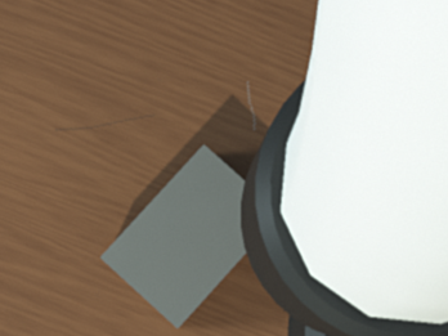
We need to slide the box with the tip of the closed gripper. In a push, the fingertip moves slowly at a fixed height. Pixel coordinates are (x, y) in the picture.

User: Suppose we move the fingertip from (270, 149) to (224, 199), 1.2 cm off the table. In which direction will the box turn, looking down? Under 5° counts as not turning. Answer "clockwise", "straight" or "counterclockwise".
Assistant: straight
